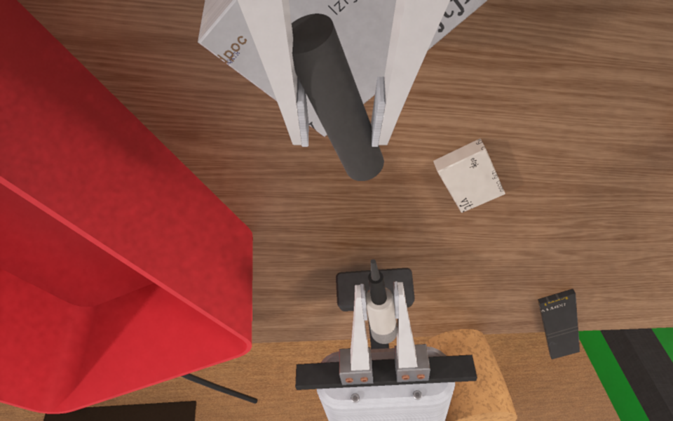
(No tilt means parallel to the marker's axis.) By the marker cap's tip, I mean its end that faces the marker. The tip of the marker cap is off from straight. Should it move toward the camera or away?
toward
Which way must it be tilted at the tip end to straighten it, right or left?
left
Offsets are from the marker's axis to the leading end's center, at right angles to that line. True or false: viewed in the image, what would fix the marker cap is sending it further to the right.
False
